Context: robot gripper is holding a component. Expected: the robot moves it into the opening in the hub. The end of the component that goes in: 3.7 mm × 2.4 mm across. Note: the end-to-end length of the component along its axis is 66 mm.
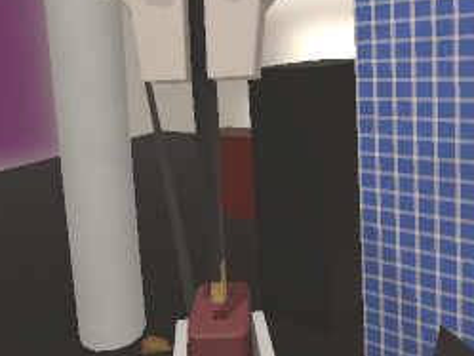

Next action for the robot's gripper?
Turn the component 9° anticlockwise, as seen from its back end. Then push it straight in.

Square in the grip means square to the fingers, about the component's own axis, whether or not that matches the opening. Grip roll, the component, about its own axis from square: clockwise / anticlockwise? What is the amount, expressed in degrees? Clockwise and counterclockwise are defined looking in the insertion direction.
Unclear from this view: somewhere between 49° clockwise and 3° anticlockwise. A closer look or another angle would help.

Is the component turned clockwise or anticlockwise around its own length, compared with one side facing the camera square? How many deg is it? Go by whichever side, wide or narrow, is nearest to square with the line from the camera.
Can't tell exactly from this view: probably between 39° clockwise and 13° anticlockwise. A closer look or another angle would help.

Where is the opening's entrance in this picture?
(220, 314)

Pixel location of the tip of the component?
(219, 298)

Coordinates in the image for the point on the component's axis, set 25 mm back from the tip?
(211, 183)

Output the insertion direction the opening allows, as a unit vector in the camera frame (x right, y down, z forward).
[0.06, 1.00, 0.05]

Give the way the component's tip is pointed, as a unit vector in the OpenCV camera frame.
[0.07, 1.00, 0.05]

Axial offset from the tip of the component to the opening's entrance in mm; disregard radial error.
3 mm

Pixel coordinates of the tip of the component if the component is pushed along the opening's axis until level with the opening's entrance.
(220, 314)
